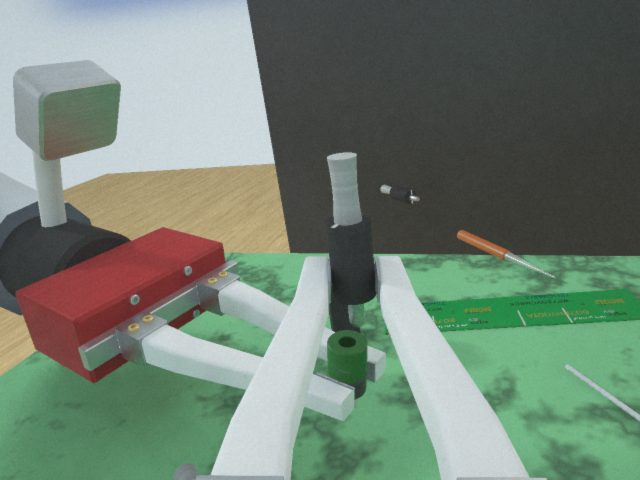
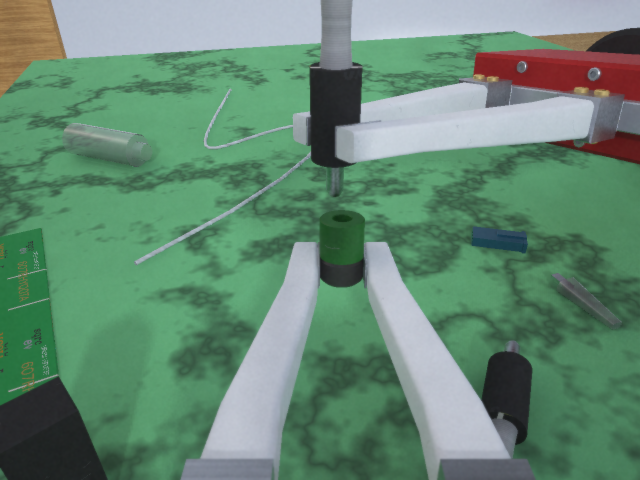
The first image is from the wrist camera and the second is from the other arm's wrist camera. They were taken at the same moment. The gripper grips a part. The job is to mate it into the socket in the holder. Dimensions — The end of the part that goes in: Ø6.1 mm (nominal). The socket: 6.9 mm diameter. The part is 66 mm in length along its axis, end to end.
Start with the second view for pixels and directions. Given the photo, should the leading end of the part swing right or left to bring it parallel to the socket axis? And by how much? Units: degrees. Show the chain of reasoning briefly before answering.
Leading end at (334, 194)
50 mm back along its center line: (336, 41)
If it were straight, that would be at (336, 38)
The difference has a component of 0.2 px right
At about 3.34 px/mm, that's 0.2 / 3.34 = 0.1 mm
Its back end leans asin(0.1 / 50) = 0° that way
So: 0°

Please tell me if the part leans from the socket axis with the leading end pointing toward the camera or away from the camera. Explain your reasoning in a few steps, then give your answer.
If it were straight, the part would be seen about 71° from end-on
It's seen about 64° from end-on
Its back end leans 71 - 64 = 7° toward the camera, so its leading end points away from the camera
So: away

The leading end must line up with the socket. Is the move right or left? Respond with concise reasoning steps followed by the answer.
Leading end at (334, 194), socket at (342, 218)
Gap along the axis ≈ 7.6 mm
Pushed straight in, it lands at (334, 214)
Its miss has a component of 7.8 px left
Scale that way ≈ 2.85 px/mm
Offset = 7.8 / 2.85 = 2.7 mm
So: right

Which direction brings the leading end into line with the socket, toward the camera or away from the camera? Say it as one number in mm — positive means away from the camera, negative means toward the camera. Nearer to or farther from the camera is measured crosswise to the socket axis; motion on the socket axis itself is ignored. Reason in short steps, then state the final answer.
The second view: leading end at (334, 194), socket at (342, 218)
The first view: leading end at (357, 324), socket at (347, 341)
Let g be the gap along the axis, d the offset away from the second view's camera, and s the offset to the right in the second view
s ≈ -2.7 mm
In the second view it looks 8.2 mm out along the axis: 0.93 g + 0.38 d = 8.2
In the first view it looks 4.0 mm across the axis (right is positive): 0.84 d - 0.55 s = 4.0
Solving: g = 7.6 mm, d = 3.0 mm
So: -3.0
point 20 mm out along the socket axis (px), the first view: (347, 298)
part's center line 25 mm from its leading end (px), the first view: (352, 266)
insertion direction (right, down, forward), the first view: [0.01, 0.90, 0.44]
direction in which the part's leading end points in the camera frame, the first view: [0.11, 0.92, 0.37]
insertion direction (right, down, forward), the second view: [0.00, 0.91, 0.42]
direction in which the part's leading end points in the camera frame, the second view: [0.00, 0.86, 0.52]
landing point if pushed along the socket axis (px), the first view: (357, 340)

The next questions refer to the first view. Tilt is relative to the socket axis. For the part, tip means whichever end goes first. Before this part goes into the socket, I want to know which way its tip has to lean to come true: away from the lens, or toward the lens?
Away from the lens

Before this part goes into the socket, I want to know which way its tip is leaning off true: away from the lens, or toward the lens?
Toward the lens
